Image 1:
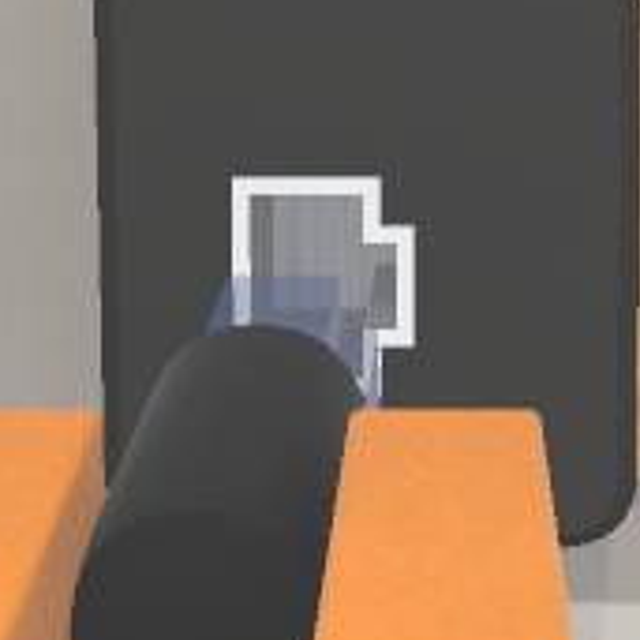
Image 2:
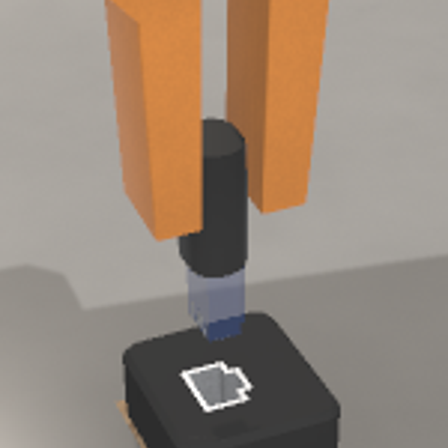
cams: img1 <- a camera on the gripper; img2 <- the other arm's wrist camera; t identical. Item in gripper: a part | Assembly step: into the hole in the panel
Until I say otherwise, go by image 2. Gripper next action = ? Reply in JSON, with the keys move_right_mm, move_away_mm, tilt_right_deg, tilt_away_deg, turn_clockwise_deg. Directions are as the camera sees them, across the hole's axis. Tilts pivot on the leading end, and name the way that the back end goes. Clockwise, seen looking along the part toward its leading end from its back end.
{"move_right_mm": -0.2, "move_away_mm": 0.2, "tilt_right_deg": 0, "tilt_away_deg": 0, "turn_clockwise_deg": 0}
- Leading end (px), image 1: (286, 369)
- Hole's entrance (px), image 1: (306, 286)
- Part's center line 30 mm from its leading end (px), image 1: (225, 580)
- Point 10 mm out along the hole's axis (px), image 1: (292, 334)
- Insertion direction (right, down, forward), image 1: [0.00, -0.12, 0.99]
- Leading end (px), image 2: (214, 323)
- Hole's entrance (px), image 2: (214, 386)
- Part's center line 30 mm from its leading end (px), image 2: (211, 186)
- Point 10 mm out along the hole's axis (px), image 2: (213, 346)
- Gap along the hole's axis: 15.7 mm
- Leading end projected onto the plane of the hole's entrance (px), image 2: (215, 386)
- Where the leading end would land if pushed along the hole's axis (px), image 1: (308, 290)
